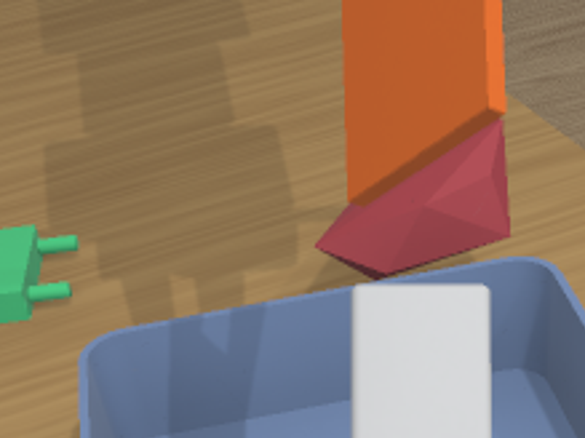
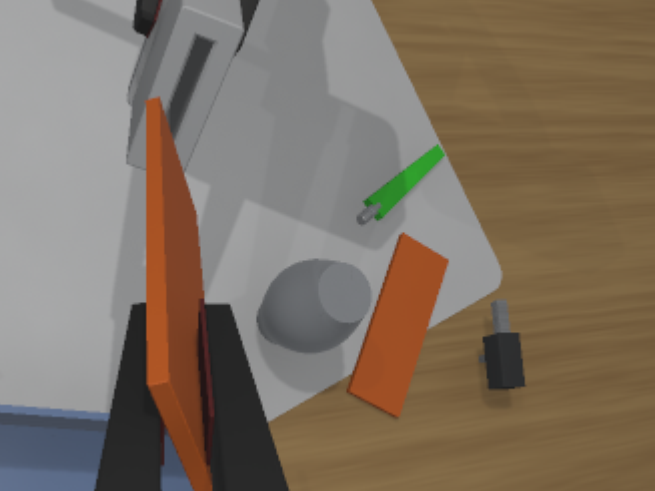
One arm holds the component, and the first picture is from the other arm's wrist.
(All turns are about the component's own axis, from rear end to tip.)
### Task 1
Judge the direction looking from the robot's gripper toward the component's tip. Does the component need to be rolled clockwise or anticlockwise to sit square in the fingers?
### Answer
clockwise

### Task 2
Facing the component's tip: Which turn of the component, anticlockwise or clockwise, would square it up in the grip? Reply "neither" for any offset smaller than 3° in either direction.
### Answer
anticlockwise

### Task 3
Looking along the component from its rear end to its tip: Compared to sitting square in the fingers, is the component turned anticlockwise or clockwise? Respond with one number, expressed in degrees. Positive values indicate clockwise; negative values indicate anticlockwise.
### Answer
-18

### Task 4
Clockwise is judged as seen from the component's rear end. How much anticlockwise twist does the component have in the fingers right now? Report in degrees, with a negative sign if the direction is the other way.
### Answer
18
